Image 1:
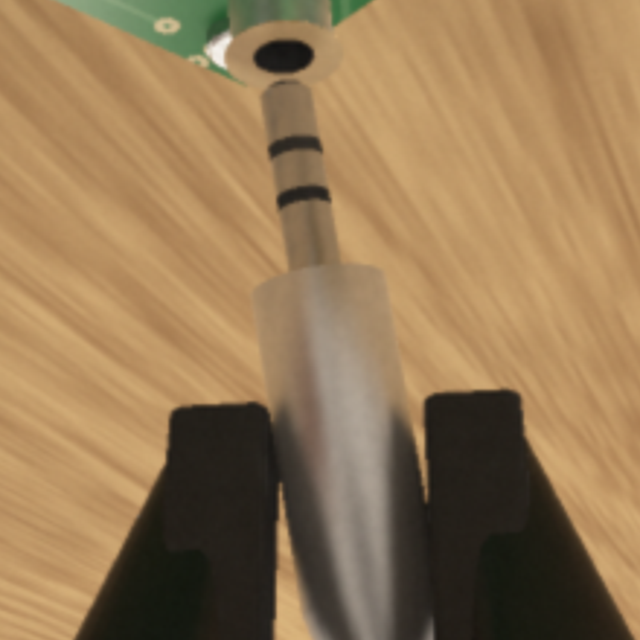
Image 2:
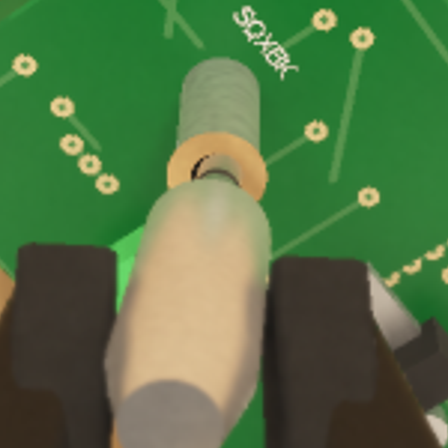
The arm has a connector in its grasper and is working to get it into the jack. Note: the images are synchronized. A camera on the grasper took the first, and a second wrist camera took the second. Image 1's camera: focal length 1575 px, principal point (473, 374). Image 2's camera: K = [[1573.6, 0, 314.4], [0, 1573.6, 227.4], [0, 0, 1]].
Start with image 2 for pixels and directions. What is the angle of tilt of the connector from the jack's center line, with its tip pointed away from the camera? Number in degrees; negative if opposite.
10

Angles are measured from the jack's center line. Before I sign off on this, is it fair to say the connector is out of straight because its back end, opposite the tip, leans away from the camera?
No

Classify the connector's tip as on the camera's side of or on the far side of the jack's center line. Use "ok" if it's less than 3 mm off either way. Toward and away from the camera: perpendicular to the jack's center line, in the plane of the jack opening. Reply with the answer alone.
ok

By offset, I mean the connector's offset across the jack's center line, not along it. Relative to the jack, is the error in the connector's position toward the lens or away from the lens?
Toward the lens

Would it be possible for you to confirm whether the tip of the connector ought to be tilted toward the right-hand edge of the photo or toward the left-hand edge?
It ought to be tilted toward the left-hand edge.

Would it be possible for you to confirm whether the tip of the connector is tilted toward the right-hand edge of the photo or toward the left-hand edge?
It is tilted toward the right-hand edge.
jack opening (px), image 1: (284, 56)
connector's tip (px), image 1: (284, 87)
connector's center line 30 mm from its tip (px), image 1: (359, 530)
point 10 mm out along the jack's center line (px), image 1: (296, 187)
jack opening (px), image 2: (216, 176)
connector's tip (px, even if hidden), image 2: (220, 172)
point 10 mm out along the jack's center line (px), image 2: (214, 242)
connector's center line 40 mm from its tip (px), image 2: (172, 414)
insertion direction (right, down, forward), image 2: [-0.03, -0.51, 0.86]
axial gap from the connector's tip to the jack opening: 0.16 cm
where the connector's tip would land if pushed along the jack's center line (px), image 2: (221, 163)
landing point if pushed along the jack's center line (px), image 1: (282, 67)

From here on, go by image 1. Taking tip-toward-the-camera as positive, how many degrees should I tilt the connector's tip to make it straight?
-9 degrees
